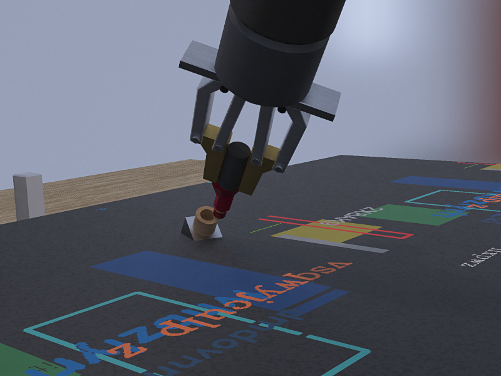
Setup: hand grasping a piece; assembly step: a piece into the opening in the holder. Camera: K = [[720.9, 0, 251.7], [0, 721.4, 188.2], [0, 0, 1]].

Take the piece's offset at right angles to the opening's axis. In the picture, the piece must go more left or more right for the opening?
More left
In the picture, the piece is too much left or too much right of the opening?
Too much right
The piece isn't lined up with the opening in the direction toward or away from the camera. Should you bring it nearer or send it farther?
Nearer
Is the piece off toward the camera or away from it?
away
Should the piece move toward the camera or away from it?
toward
